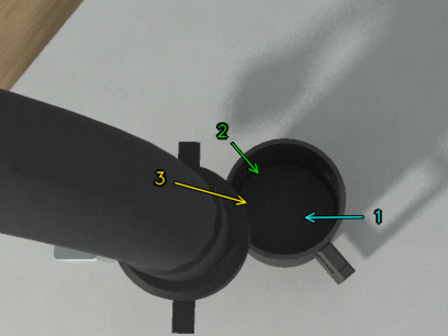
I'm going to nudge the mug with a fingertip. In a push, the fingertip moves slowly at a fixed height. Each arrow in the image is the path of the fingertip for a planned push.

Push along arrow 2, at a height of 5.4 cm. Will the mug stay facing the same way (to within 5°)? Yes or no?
Yes
